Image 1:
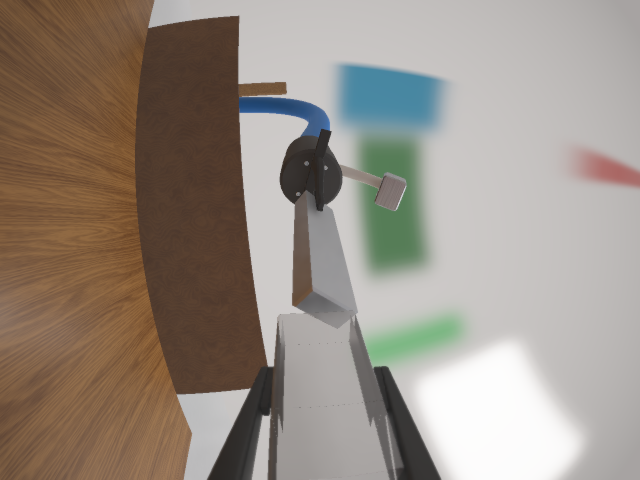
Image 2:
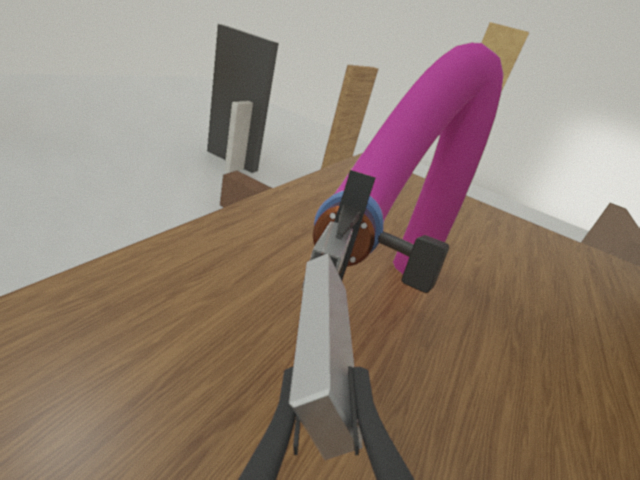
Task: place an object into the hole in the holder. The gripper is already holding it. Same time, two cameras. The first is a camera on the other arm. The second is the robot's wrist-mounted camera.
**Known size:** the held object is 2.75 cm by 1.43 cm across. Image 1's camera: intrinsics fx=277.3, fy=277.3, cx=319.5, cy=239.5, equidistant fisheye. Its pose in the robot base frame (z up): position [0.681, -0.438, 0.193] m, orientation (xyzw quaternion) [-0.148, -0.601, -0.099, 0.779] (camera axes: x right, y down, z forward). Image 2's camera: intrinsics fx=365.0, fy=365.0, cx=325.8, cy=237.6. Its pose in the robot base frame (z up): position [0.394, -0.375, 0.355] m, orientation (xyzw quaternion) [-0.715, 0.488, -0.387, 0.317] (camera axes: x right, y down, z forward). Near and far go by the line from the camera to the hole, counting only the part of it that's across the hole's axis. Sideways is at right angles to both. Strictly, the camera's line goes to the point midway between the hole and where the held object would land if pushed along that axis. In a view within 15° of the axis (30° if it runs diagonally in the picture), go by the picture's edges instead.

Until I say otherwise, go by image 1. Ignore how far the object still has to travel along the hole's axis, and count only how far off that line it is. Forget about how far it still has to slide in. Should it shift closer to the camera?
No
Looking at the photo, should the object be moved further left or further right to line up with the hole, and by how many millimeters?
Further left, 5.1 mm
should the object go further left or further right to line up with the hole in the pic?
further left
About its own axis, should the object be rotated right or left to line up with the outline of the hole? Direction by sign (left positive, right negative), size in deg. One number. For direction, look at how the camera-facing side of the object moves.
40
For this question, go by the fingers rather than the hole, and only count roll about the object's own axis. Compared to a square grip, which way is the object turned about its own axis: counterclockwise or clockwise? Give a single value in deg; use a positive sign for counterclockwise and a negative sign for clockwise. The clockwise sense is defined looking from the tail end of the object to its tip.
24
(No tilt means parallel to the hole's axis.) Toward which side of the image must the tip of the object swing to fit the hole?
Right
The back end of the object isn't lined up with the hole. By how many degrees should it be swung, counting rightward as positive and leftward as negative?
-2°
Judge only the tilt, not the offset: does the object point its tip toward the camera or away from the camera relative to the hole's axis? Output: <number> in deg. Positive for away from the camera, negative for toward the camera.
10
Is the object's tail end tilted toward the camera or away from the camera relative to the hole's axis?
Toward
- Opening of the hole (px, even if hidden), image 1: (317, 330)
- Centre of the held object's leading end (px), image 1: (326, 311)
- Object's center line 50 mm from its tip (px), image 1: (319, 250)
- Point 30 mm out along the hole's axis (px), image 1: (313, 294)
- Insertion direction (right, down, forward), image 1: [0.08, 0.35, -0.93]
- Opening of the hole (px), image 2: (320, 275)
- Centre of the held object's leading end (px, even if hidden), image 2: (326, 275)
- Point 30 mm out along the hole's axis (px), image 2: (310, 295)
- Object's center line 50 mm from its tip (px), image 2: (326, 318)
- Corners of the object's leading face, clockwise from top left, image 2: (309, 262), (327, 255), (343, 288), (326, 295)
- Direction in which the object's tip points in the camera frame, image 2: [0.00, -0.33, 0.94]
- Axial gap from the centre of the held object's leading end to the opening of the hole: 7.9 mm
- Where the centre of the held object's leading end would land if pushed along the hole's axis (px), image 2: (328, 270)
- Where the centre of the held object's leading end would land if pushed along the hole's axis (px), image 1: (327, 321)
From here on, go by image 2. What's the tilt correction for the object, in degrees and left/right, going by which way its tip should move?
10° right
